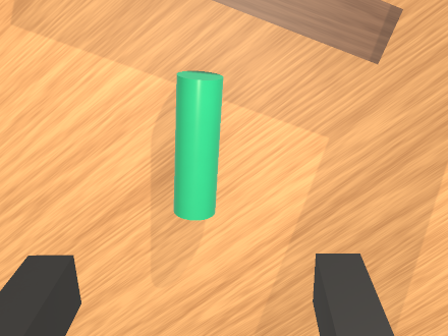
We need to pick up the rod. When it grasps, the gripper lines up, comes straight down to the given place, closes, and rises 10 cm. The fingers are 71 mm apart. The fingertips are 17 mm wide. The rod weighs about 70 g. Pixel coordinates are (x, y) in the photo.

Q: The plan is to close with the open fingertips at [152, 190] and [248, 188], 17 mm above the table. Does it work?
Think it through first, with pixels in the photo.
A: Way in: clear.
The fingers overlap it by 15 mm from their tips.
Width at the pads: 31 mm
Once gripped, the pads press on it about 5° from head-on.
Weight: about 70 g
Center of mass: [197, 147], 33 mm horizontally from the middle of where it's gripped
The pads can hold that.
Answer: Yes
